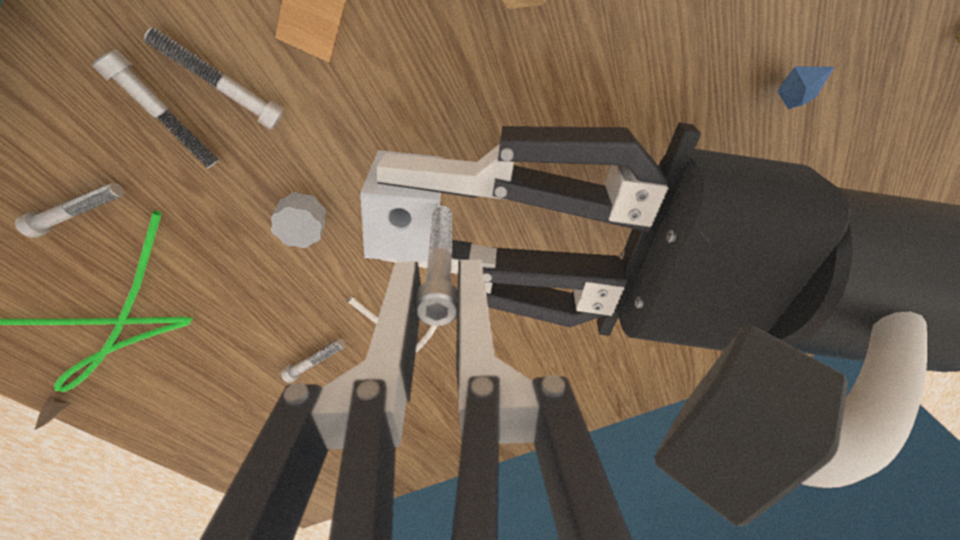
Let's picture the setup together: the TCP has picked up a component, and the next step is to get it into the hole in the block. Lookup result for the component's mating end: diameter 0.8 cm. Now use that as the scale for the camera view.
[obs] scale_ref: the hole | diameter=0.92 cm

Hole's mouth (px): (399, 219)
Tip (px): (442, 214)
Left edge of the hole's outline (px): (388, 217)
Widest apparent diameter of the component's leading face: 20 px
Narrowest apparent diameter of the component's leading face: 17 px
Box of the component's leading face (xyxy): [432, 205, 451, 222]
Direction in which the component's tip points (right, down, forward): [-0.05, -0.60, 0.80]
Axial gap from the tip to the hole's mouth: 0.3 mm
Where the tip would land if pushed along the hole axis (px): (442, 213)

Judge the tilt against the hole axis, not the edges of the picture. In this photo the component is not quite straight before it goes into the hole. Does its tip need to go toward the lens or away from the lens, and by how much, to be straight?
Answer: Toward the lens, 2°

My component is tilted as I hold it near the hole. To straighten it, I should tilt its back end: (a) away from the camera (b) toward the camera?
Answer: a

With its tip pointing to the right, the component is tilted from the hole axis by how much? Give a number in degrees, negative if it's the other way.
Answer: -1

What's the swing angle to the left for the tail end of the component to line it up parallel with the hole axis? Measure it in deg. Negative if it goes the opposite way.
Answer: +1

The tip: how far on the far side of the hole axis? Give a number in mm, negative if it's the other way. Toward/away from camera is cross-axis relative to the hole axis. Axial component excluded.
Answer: -5.7

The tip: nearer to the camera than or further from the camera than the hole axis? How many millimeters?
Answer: Nearer, 5.7 mm
